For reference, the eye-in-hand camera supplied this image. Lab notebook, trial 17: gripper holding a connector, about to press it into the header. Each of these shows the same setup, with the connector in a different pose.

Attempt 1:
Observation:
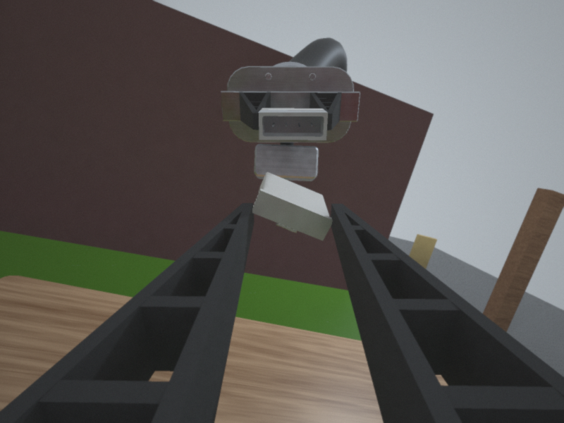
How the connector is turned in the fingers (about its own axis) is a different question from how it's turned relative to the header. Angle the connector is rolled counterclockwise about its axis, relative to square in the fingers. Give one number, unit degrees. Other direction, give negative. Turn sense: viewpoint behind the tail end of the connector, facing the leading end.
-23

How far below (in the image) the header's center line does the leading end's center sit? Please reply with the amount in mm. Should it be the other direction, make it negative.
26

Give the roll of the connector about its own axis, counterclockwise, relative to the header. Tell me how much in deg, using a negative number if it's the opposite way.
-23

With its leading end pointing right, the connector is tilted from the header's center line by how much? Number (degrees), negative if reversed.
0
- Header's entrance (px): (292, 126)
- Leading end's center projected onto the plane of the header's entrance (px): (291, 182)

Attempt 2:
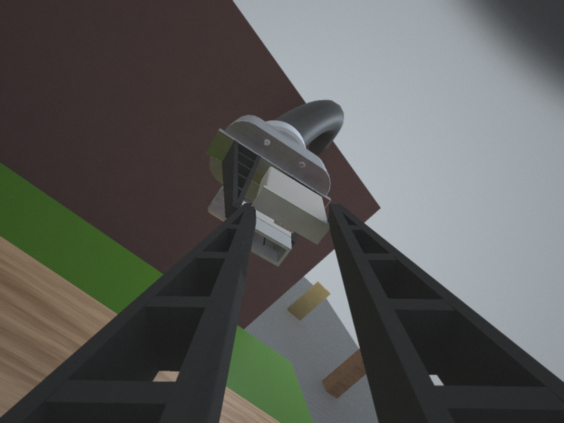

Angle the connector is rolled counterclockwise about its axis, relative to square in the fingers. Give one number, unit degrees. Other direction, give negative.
-32

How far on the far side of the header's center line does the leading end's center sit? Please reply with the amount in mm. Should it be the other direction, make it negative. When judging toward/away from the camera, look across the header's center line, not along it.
-30

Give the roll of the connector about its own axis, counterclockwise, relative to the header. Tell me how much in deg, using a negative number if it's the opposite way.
1

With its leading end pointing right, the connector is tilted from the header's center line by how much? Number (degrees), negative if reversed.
1
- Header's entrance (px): (258, 243)
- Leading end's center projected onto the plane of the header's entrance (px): (291, 187)

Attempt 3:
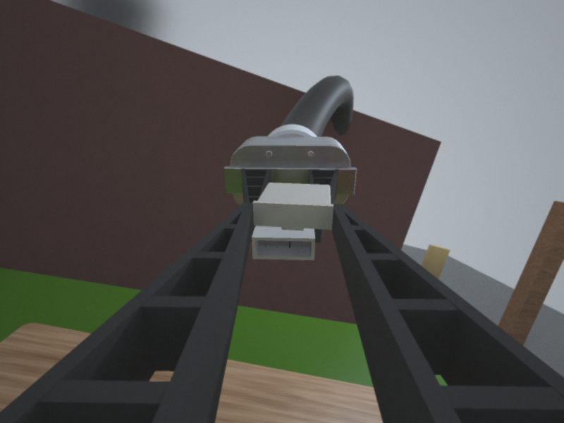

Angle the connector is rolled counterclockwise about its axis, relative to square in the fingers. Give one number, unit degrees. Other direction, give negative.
0

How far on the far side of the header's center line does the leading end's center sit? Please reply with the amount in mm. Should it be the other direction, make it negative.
-30

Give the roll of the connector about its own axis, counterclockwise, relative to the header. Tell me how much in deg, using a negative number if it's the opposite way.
0

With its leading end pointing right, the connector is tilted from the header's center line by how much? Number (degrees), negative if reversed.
5
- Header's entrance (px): (283, 248)
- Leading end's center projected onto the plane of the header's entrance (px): (298, 190)

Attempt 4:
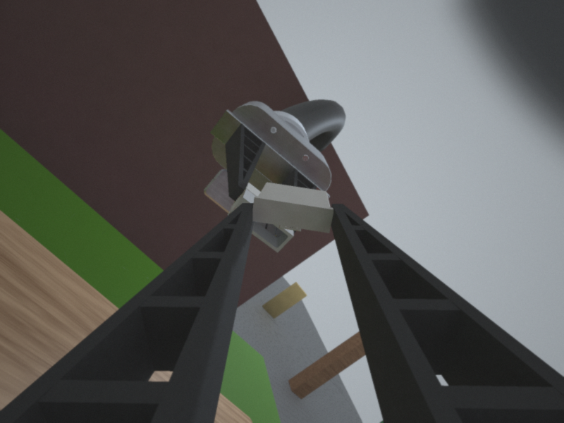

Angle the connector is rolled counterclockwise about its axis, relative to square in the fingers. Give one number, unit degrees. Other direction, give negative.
-8

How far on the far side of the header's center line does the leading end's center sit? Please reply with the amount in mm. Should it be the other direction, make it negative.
-18

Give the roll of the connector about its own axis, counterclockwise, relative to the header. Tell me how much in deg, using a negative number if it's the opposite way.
33

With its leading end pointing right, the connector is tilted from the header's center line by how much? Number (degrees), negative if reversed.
4
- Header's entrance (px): (260, 226)
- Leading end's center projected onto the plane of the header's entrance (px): (294, 193)

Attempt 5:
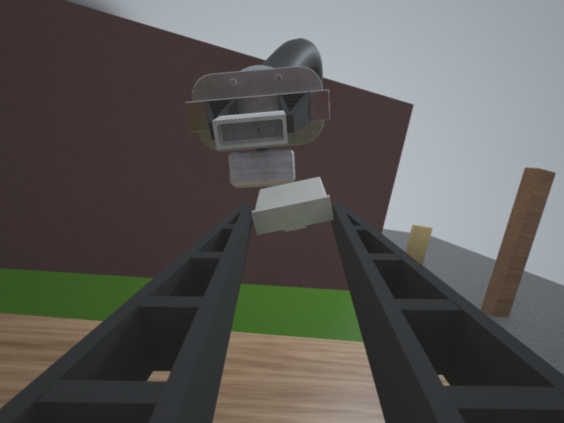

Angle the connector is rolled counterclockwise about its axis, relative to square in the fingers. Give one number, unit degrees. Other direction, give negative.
13

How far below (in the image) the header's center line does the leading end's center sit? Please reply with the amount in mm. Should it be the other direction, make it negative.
25

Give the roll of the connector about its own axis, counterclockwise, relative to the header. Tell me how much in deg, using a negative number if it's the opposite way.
8

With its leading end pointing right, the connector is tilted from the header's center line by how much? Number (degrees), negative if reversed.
3
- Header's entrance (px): (250, 132)
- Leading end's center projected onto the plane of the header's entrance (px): (290, 188)

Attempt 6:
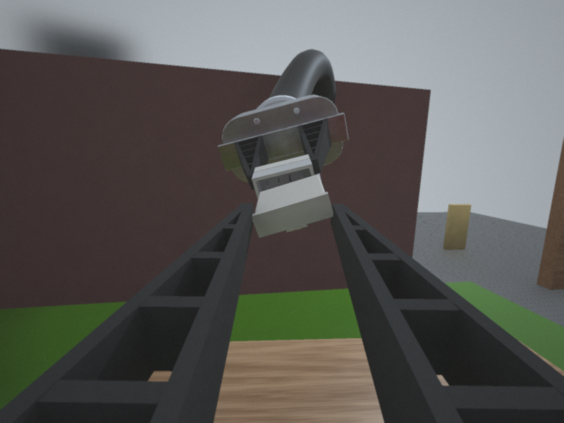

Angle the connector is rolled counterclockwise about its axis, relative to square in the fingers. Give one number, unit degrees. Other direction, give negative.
18

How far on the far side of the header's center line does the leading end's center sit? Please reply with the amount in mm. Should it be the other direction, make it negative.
-1

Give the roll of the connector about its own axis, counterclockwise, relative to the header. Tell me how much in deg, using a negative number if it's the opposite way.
4

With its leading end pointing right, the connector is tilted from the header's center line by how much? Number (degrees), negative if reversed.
1
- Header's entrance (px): (284, 182)
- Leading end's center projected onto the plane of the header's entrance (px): (290, 180)

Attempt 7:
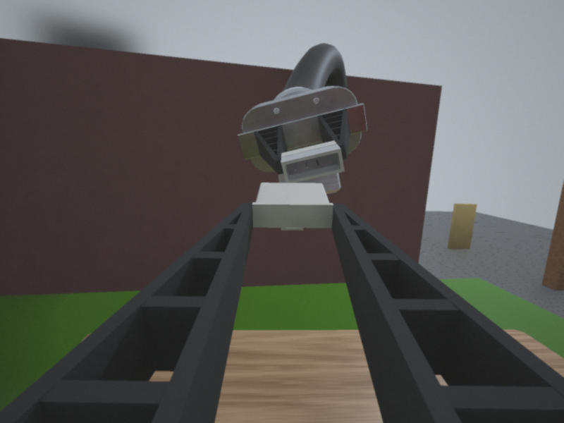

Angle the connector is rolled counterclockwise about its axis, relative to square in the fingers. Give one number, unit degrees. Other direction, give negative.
0

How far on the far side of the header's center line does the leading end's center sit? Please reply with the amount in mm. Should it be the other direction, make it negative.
3

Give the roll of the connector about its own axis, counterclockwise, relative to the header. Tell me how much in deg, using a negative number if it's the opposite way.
-14

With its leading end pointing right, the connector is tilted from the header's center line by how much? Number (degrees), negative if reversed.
0
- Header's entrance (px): (312, 167)
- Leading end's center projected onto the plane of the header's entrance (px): (290, 176)

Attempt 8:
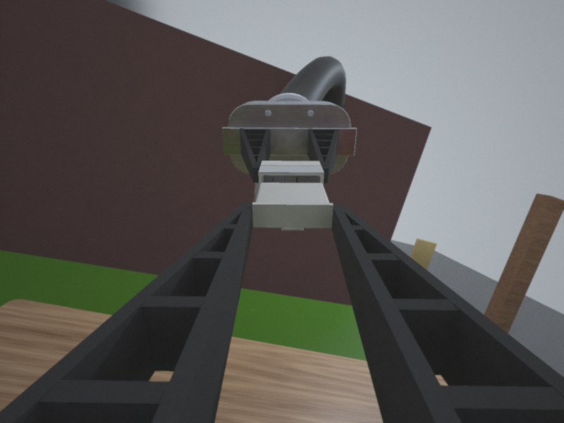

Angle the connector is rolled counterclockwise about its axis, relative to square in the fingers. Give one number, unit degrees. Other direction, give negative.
0

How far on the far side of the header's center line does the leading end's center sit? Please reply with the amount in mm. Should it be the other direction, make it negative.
0

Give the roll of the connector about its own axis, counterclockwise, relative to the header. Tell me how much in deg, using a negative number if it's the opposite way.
0

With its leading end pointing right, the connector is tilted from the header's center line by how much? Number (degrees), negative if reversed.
0
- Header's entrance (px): (291, 184)
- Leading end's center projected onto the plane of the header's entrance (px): (291, 184)
